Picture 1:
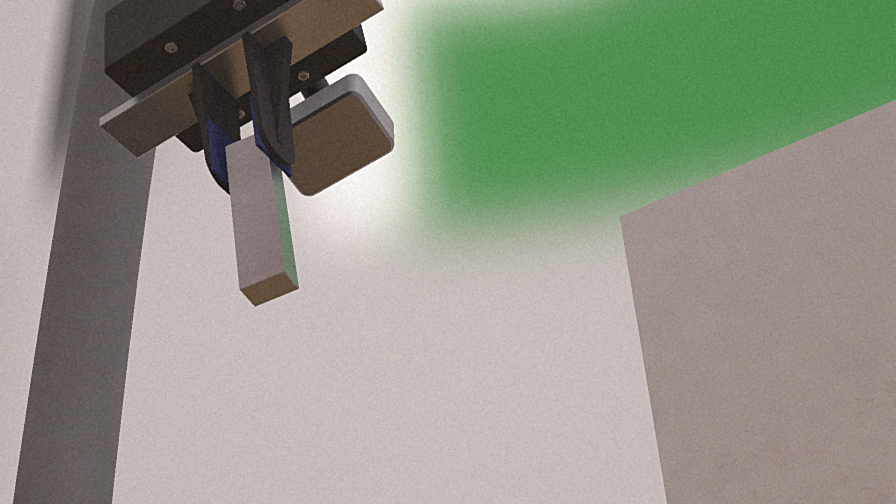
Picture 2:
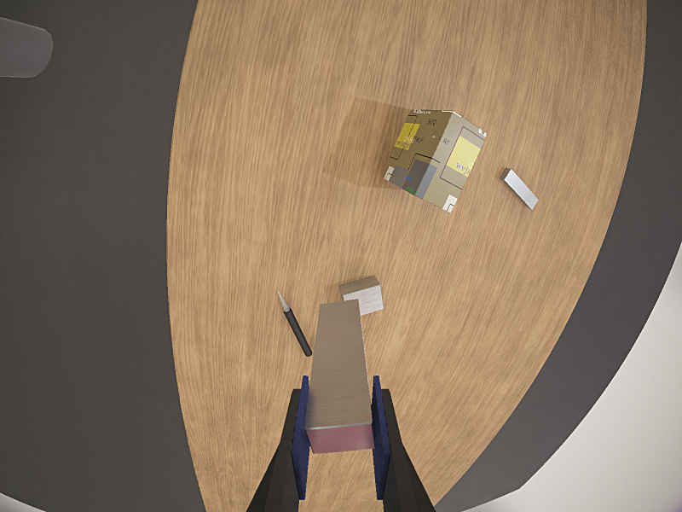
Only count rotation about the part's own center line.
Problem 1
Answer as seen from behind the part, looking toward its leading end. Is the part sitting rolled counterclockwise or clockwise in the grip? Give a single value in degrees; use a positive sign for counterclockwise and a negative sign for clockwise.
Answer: 9
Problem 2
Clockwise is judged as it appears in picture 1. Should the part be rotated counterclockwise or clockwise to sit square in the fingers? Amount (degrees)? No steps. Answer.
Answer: 9 degrees counterclockwise
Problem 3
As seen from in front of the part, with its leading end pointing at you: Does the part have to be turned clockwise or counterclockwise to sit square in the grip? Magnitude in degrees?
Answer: 9 degrees counterclockwise
